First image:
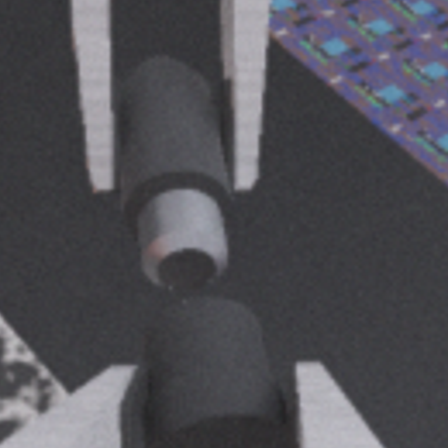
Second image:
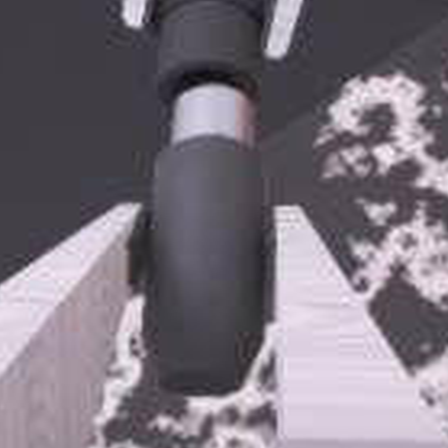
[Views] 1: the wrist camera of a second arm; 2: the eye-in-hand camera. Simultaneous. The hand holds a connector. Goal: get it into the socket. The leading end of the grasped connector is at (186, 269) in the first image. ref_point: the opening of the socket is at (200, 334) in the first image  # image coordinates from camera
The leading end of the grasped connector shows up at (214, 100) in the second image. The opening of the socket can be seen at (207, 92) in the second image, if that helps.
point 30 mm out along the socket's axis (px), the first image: (180, 211)
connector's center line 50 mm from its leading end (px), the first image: (161, 89)
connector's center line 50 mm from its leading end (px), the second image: (201, 371)
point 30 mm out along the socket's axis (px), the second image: (202, 230)
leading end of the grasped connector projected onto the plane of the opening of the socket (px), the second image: (215, 67)
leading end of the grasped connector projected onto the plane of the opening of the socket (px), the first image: (192, 304)

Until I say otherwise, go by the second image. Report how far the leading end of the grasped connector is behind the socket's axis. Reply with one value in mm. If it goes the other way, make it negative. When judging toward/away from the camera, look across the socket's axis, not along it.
-7.8

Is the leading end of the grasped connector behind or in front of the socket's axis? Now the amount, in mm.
in front, 7.8 mm

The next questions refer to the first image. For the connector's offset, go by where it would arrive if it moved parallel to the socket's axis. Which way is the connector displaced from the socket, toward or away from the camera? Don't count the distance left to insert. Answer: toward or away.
toward
